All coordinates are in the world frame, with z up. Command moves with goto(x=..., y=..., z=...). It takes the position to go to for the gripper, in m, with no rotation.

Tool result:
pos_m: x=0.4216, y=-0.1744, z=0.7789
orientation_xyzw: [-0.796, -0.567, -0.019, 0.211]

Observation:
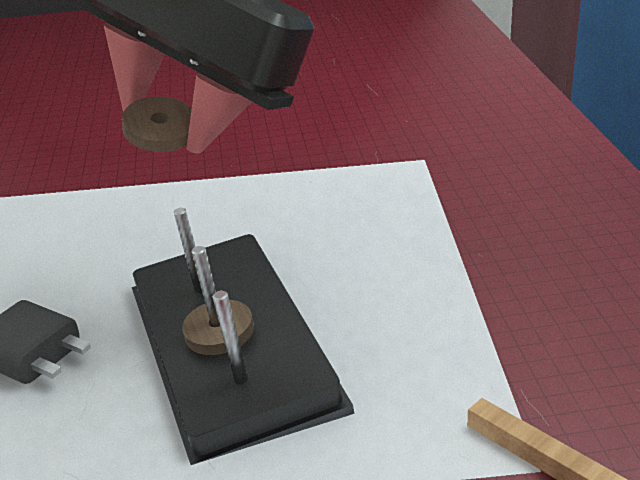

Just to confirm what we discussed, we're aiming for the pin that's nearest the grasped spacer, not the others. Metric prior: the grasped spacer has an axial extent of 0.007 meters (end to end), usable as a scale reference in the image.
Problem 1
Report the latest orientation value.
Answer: [-0.796, -0.567, -0.019, 0.211]

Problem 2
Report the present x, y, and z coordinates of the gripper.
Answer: x=0.4216, y=-0.1744, z=0.7789

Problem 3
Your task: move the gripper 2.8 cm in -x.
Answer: goto(x=0.3936, y=-0.1744, z=0.7789)
